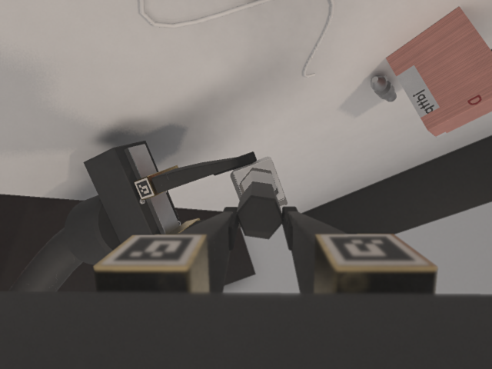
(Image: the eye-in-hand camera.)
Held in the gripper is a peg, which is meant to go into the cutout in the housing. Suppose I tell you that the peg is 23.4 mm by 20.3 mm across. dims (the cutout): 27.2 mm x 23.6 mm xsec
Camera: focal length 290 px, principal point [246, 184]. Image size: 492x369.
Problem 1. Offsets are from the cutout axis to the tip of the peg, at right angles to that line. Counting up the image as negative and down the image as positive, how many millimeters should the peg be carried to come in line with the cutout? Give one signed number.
-2.5 mm
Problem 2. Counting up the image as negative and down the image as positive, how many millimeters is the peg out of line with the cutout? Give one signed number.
+2.5 mm
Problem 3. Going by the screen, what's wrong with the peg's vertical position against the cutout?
It's low
